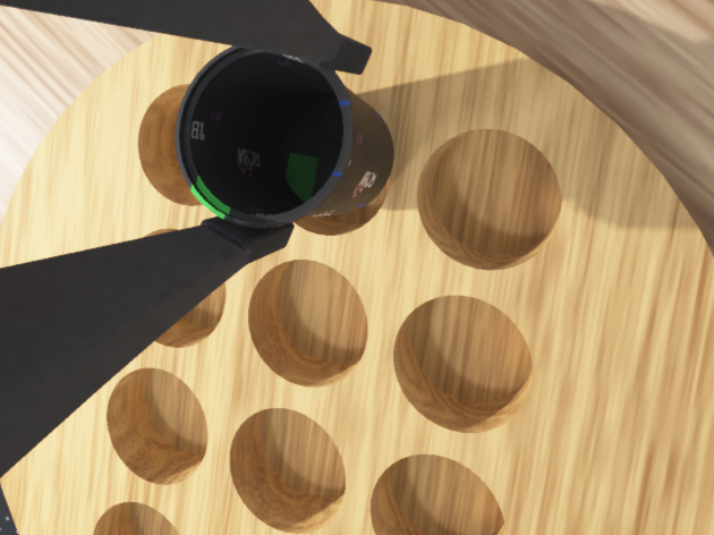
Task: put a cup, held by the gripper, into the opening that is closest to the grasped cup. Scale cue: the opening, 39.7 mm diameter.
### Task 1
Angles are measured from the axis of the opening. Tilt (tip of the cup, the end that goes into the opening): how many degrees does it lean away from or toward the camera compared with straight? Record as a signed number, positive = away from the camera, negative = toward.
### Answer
4°
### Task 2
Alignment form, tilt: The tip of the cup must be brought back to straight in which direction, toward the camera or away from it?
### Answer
The tip must be brought back 4° toward the camera.
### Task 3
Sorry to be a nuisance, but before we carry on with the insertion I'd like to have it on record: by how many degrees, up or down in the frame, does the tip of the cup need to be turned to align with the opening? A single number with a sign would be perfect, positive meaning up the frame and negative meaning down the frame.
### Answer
+7°
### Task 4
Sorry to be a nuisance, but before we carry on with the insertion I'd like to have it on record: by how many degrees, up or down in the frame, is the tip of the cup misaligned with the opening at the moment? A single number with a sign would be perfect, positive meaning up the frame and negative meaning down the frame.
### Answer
-7°
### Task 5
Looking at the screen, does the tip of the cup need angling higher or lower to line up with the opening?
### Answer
Higher
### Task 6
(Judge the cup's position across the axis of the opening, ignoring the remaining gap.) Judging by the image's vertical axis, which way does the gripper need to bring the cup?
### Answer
Down
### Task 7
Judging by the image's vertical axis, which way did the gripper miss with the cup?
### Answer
Up
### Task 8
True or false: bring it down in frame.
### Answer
True
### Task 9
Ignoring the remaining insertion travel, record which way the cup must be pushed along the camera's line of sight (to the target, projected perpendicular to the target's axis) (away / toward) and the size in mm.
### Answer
Away, 5.8 mm
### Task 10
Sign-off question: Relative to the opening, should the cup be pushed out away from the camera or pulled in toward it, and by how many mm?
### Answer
Out away from the camera, 5.8 mm
